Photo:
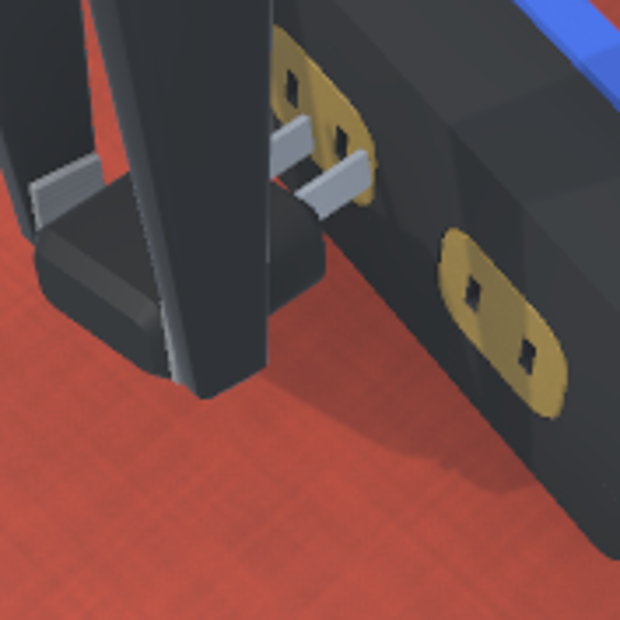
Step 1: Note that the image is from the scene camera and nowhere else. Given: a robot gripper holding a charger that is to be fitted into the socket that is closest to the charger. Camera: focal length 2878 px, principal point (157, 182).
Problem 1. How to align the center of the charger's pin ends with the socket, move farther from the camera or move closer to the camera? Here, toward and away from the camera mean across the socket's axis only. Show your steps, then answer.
Leading end at (339, 148), socket at (316, 116)
Gap along the axis ≈ 2.1 mm
Pushed straight in, it lands at (350, 141)
Its miss has a component of 17.3 px closer to the camera
Scale that way ≈ 2.53 px/mm
Offset = 17.3 / 2.53 = 6.8 mm
Answer: farther
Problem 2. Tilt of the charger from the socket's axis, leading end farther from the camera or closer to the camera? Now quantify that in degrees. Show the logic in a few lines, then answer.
Leading end at (339, 148)
30 mm back along its center line: (187, 250)
If it were straight, that would be at (172, 242)
The difference has a component of 7.4 px closer to the camera
At about 2.19 px/mm, that's 7.4 / 2.19 = 3.4 mm
Its tail end leans asin(3.4 / 30) = 7° that way, so its leading end points farther from the camera
Answer: farther, 7 deg
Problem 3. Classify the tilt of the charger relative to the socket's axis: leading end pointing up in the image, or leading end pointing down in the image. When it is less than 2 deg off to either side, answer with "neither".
up
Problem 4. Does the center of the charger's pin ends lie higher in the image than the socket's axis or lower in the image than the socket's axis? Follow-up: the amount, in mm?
lower, 5.8 mm
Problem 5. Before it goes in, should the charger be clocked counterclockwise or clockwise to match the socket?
clockwise
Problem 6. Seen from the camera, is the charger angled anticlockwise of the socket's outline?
Yes
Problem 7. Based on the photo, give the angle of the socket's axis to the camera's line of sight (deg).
68 deg
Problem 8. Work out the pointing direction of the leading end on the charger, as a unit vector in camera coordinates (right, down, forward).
[0.76, -0.49, 0.43]
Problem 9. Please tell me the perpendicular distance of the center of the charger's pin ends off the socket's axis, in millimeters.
9.0 mm
